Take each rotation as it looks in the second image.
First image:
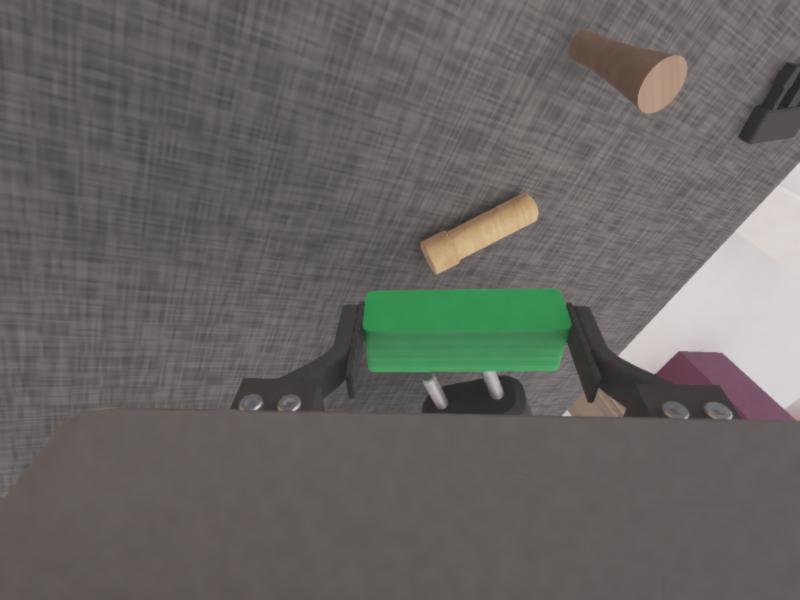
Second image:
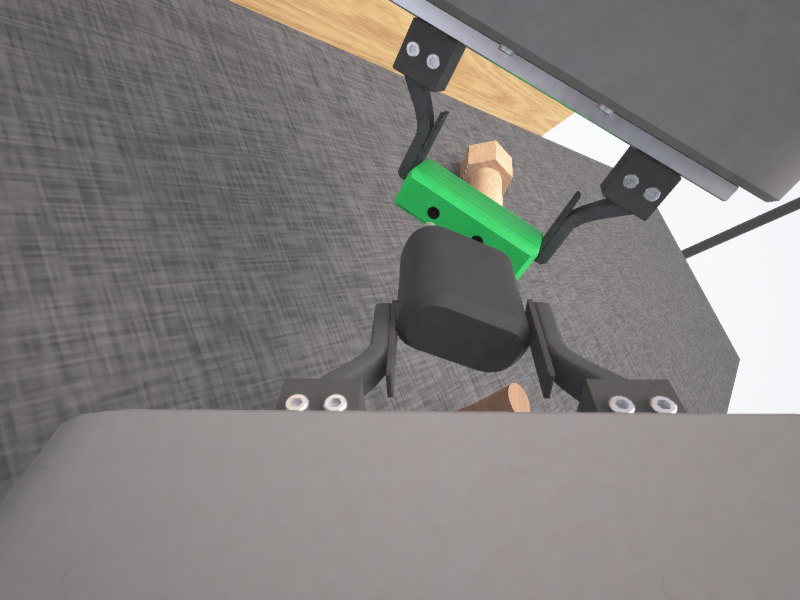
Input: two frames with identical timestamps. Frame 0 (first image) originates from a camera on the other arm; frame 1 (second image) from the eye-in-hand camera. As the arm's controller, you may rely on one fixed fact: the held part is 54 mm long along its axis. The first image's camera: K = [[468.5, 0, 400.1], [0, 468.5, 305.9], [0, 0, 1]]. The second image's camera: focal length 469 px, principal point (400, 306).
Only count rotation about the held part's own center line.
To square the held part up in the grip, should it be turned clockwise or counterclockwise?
Counterclockwise
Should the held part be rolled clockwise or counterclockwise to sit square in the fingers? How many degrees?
Counterclockwise, 26°
